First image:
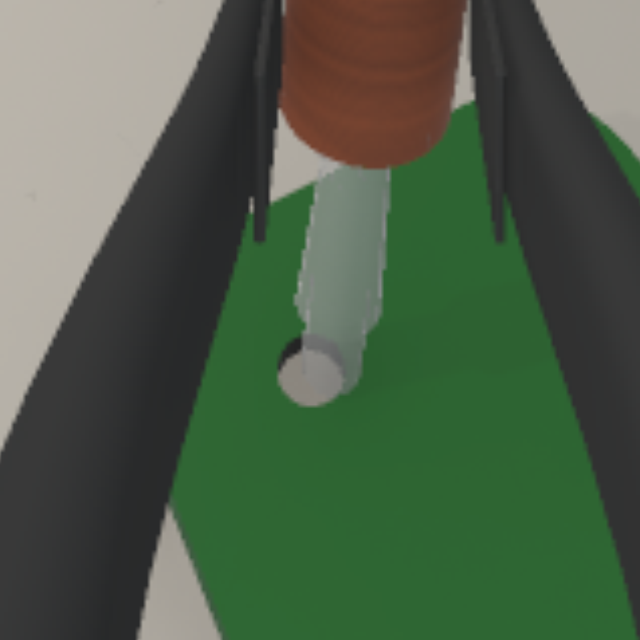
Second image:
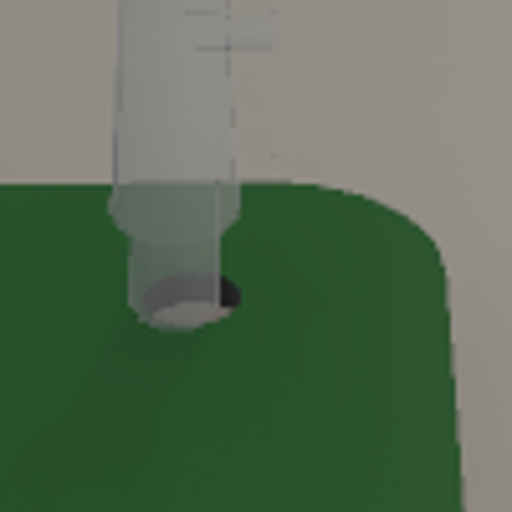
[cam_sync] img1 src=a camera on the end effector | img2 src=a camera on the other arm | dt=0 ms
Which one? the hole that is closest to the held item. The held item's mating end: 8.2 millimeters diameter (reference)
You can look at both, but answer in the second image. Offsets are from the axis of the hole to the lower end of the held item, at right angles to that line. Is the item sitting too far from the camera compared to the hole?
No
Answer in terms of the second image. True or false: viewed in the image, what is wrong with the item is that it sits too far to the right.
False
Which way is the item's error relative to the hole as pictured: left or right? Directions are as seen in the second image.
Left
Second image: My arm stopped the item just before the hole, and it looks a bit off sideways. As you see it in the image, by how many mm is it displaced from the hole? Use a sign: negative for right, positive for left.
+1.5 mm
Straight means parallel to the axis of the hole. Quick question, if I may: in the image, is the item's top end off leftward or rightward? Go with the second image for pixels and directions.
It is off 2° rightward.
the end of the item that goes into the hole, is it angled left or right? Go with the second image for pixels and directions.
left
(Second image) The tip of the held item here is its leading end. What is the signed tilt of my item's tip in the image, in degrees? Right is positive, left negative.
-2°
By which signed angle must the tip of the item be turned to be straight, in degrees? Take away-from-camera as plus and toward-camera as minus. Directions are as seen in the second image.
-6°
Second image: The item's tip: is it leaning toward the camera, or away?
away
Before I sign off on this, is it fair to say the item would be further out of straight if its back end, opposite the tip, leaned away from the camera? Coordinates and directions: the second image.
No
